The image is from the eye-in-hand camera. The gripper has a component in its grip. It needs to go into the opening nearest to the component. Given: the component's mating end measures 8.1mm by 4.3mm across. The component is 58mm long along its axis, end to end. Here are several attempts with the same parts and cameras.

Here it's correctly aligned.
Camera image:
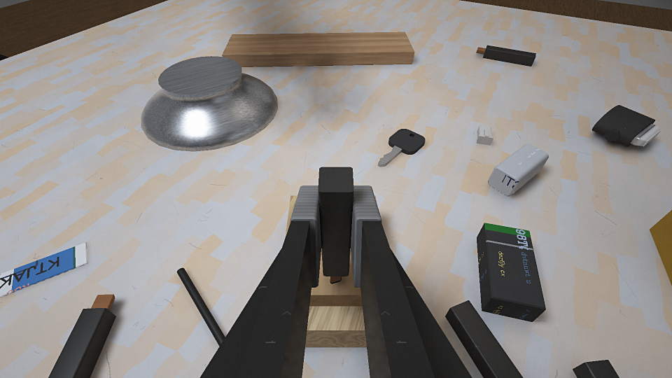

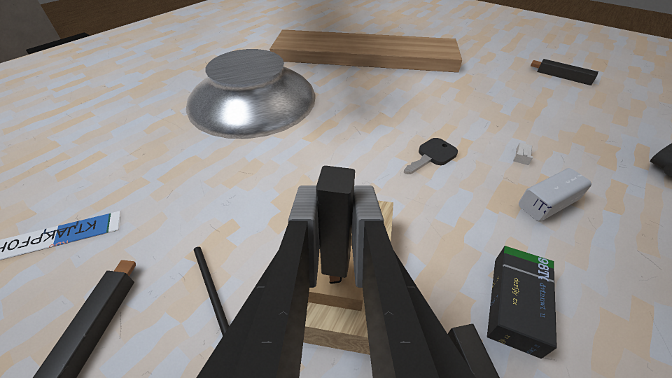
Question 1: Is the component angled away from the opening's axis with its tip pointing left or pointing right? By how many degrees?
0 degrees

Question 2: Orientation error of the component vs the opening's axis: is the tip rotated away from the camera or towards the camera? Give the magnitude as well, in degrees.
0 degrees

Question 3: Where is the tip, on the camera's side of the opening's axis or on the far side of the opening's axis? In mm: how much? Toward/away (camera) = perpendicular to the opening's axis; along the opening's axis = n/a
far side, 0.1 mm

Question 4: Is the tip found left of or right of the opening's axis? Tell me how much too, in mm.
left, 0.2 mm

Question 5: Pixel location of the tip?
(336, 274)

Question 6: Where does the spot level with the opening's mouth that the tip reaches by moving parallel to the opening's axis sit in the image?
(336, 275)

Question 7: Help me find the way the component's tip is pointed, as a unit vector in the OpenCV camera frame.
[0.00, 0.69, 0.72]

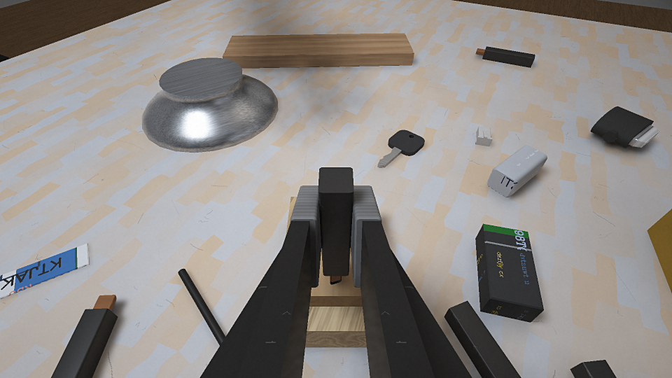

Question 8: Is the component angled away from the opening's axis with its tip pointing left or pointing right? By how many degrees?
0 degrees

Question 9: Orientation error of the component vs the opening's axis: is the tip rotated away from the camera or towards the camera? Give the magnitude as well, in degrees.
0 degrees

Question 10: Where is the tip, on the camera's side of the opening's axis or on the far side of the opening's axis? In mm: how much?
camera's side, 0.1 mm

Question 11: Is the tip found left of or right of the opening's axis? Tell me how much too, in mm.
right, 0.1 mm

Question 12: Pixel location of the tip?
(335, 274)

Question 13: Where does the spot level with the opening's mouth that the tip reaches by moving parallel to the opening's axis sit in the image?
(335, 275)

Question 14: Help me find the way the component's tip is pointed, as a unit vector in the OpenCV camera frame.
[0.00, 0.69, 0.73]

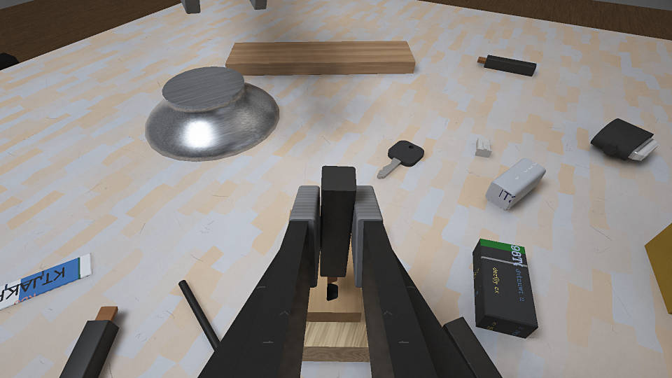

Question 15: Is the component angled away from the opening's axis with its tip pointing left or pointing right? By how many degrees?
left, 2 degrees

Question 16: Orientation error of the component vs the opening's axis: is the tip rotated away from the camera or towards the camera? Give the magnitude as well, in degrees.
towards, 1 degree

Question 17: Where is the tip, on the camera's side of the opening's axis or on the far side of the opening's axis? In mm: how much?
far side, 2.9 mm

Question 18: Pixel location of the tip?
(332, 275)

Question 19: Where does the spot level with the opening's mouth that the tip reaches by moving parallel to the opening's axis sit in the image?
(332, 285)

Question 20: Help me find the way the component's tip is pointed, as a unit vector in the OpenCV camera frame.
[-0.04, 0.71, 0.71]

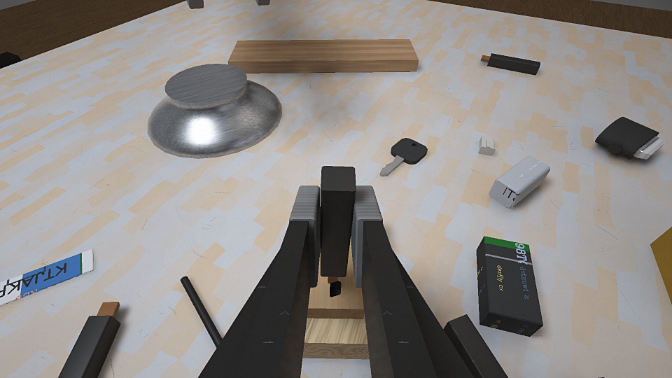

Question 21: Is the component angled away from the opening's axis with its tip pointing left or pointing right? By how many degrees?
left, 2 degrees

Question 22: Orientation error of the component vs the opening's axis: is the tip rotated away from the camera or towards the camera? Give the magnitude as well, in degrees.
towards, 1 degree

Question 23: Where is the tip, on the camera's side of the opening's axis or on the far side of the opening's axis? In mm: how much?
far side, 2.4 mm

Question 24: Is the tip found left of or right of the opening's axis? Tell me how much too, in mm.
left, 1.1 mm

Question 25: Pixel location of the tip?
(332, 275)

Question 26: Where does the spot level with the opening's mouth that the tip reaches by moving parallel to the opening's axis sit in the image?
(332, 282)

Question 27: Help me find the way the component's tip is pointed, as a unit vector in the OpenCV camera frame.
[-0.04, 0.70, 0.71]

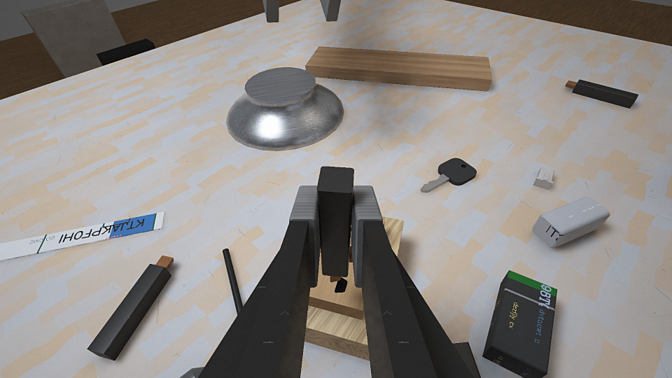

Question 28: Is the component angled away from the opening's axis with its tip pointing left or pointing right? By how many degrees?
left, 2 degrees

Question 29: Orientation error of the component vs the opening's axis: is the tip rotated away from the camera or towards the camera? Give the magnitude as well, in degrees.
away, 1 degree

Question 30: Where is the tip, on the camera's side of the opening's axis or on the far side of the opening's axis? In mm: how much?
camera's side, 4.4 mm

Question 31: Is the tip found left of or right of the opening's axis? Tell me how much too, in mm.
left, 2.2 mm

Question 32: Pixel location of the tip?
(336, 274)

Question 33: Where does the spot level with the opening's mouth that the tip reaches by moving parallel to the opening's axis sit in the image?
(337, 294)

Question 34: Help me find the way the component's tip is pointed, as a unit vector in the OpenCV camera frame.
[0.00, 0.69, 0.72]

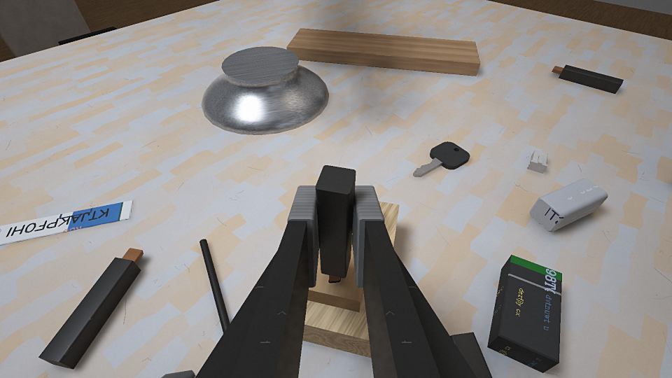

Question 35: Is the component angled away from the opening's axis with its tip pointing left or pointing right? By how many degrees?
0 degrees

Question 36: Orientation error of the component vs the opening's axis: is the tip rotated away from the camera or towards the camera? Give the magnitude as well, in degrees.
0 degrees

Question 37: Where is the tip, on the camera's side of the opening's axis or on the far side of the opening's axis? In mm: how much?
far side, 0.1 mm

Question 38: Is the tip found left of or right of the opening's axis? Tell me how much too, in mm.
0.0 mm

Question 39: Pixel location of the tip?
(336, 274)

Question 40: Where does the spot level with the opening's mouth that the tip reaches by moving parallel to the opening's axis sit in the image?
(336, 274)

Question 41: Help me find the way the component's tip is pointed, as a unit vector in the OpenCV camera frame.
[0.00, 0.69, 0.72]

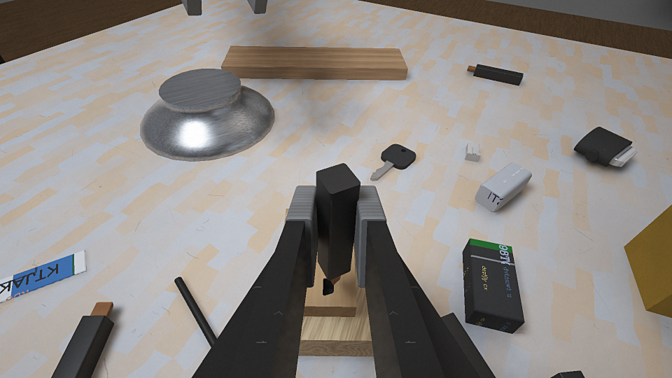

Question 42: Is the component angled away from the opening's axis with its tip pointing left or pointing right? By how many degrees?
0 degrees

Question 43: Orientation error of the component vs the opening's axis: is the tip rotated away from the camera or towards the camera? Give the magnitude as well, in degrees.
0 degrees

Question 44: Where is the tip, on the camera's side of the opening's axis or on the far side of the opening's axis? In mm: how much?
camera's side, 0.8 mm

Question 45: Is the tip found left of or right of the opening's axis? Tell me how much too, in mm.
right, 2.0 mm

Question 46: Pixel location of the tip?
(333, 275)

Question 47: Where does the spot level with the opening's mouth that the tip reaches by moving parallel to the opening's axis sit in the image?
(332, 288)

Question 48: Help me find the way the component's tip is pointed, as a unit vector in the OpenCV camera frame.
[-0.03, 0.71, 0.71]
